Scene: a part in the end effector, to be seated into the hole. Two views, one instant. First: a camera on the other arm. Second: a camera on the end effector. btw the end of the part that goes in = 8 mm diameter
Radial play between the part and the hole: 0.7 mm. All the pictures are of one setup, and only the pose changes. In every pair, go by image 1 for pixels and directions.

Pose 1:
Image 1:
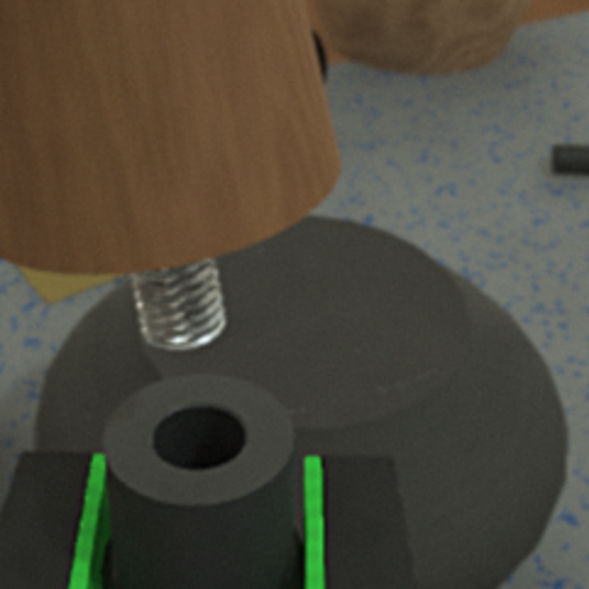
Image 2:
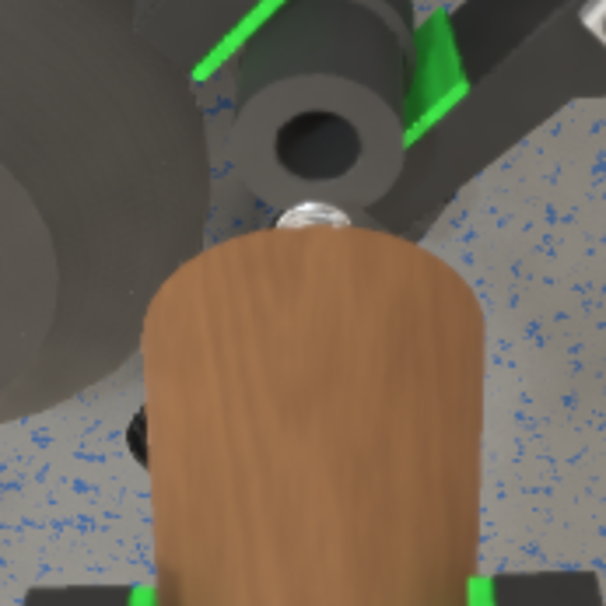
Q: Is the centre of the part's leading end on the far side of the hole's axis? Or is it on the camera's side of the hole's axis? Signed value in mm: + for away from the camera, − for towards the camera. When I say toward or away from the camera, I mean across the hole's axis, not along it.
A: 1.3

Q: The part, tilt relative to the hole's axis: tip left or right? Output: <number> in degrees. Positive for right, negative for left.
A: 7

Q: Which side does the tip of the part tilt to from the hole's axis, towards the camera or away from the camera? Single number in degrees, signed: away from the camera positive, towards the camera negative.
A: -5
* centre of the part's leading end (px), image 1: x=184, y=328
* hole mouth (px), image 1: x=199, y=434
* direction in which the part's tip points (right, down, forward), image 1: [0.13, 0.90, 0.42]
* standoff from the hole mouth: 12.1 mm

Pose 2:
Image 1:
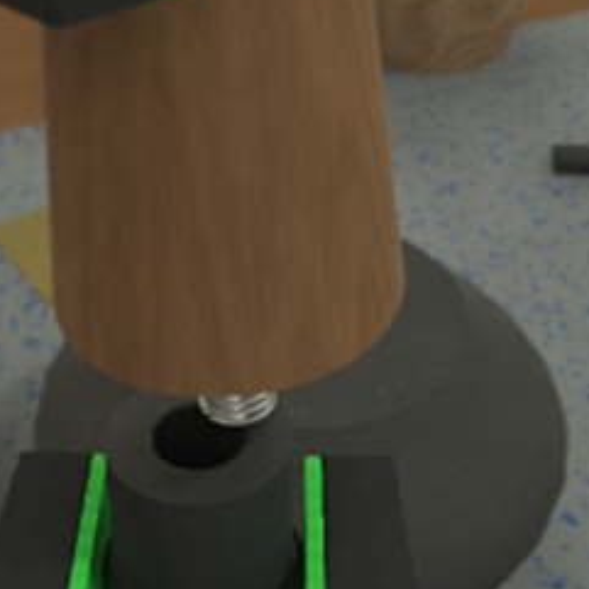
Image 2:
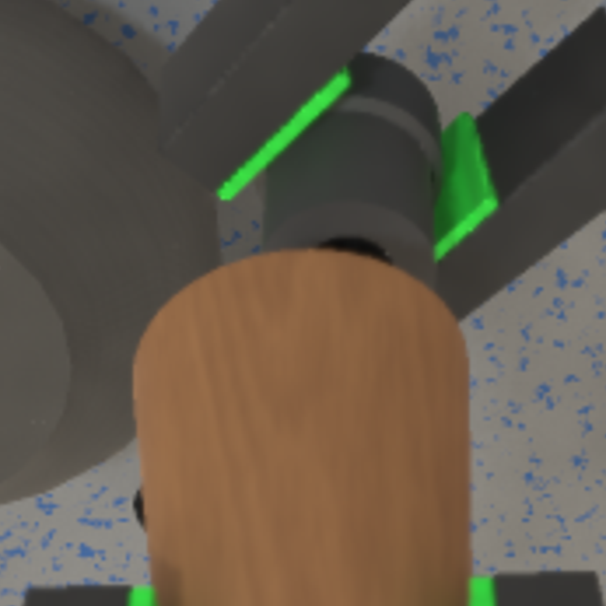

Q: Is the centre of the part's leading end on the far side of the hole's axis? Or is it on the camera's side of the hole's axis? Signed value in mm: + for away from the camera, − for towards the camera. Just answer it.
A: 3.6

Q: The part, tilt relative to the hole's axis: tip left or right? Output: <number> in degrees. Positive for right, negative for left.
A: 3

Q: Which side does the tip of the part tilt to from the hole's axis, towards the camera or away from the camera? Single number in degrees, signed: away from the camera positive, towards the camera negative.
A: 2
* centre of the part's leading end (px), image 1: x=238, y=400
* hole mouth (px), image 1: x=199, y=434
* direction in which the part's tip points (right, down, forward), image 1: [0.04, 0.85, 0.53]
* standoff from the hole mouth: 1.2 mm

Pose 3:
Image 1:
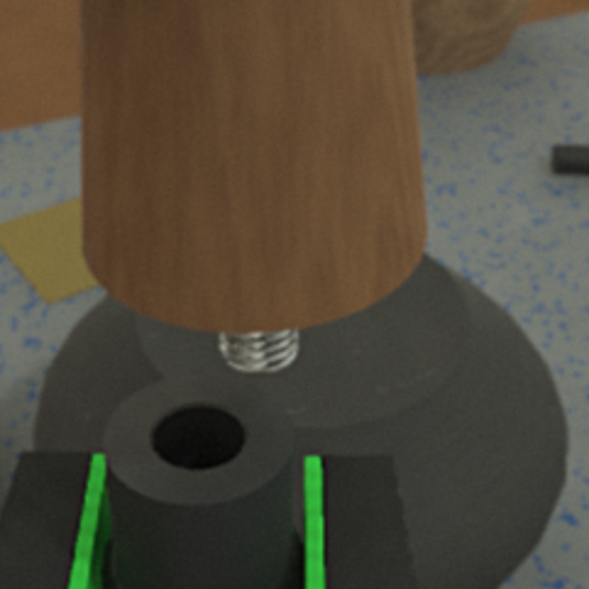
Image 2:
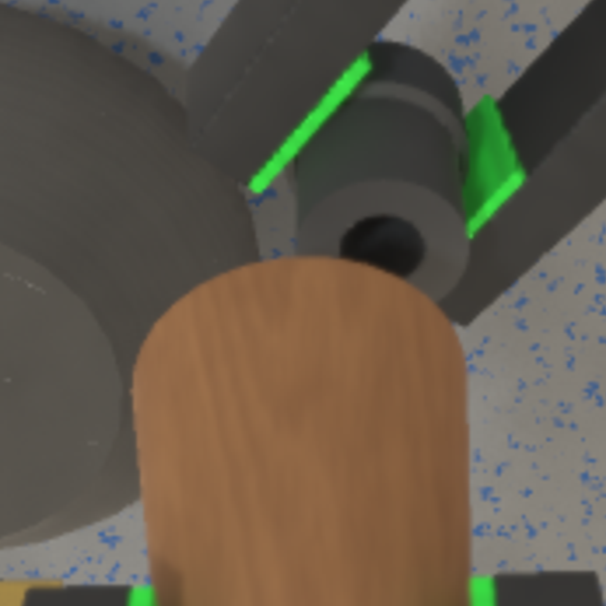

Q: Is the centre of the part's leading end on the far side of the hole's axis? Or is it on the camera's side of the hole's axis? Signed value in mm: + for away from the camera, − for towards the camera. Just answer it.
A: 7.2

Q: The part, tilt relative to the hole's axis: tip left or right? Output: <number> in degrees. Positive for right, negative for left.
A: 2

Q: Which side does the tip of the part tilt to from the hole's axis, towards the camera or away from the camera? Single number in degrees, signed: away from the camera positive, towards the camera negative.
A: 2
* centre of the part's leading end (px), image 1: x=259, y=350
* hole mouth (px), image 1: x=199, y=434
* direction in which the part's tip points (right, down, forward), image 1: [0.03, 0.85, 0.52]
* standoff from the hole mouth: 4.7 mm

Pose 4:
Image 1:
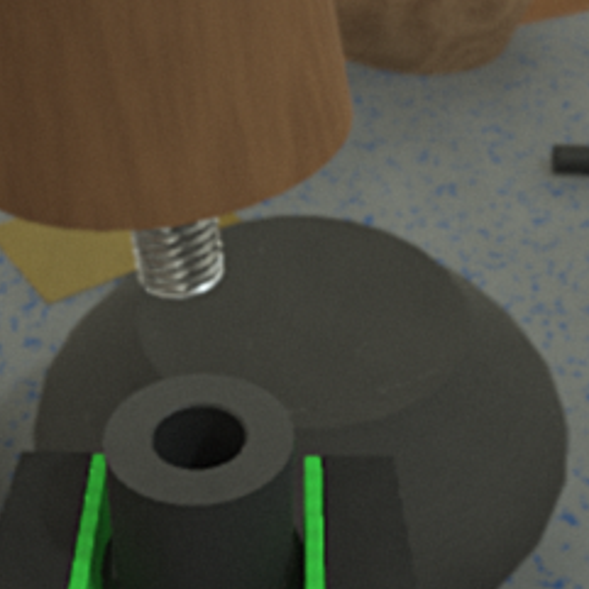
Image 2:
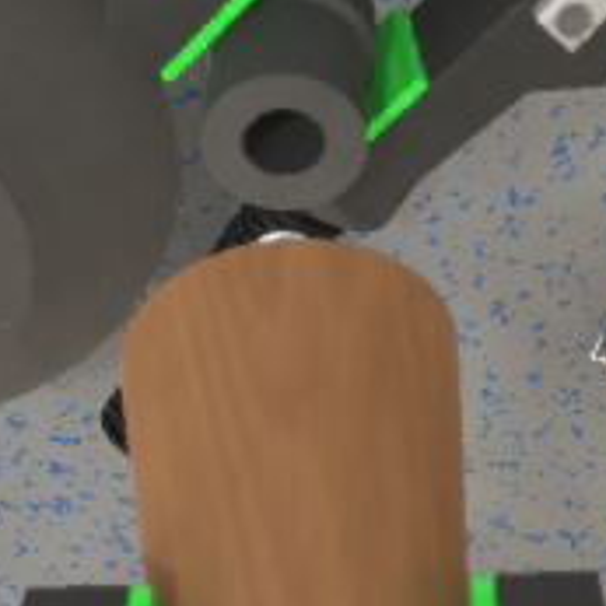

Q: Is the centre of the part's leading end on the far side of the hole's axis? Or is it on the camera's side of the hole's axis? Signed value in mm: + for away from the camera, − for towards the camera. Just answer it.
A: 0.9

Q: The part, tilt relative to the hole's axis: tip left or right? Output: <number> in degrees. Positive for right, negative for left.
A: 5

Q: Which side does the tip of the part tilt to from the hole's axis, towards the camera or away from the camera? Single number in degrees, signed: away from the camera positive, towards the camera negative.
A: 1
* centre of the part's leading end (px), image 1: x=181, y=275
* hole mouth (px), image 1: x=199, y=434
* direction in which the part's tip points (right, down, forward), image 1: [0.09, 0.86, 0.51]
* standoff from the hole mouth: 18.6 mm

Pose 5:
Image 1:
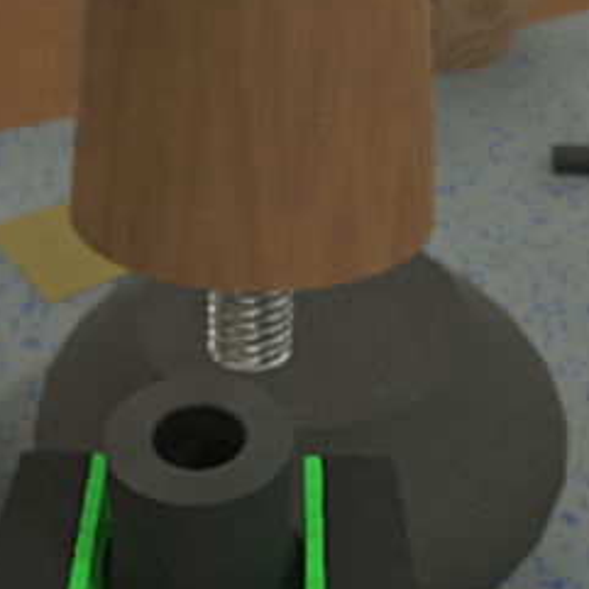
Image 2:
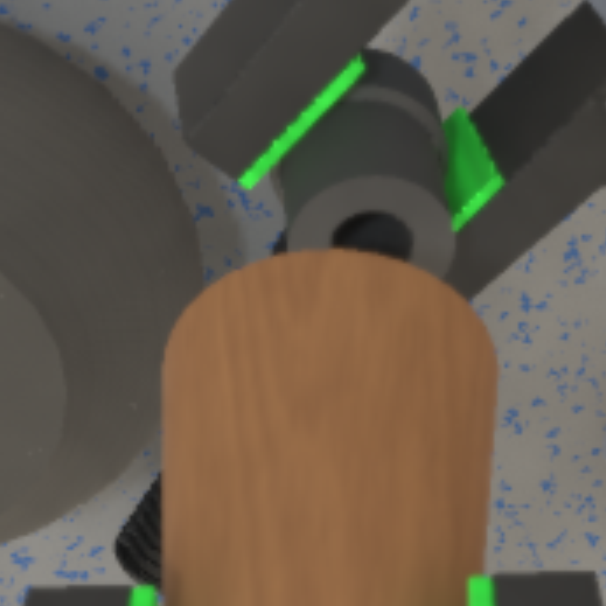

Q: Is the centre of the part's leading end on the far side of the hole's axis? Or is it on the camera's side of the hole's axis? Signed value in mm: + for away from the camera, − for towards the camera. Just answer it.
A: 1.1

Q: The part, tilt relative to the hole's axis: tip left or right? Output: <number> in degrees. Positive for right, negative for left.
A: -2

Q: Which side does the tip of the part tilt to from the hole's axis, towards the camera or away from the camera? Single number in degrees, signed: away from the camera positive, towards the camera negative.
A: -6
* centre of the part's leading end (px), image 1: x=250, y=351
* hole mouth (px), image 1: x=199, y=434
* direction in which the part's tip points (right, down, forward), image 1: [-0.02, 0.92, 0.40]
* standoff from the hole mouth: 9.4 mm
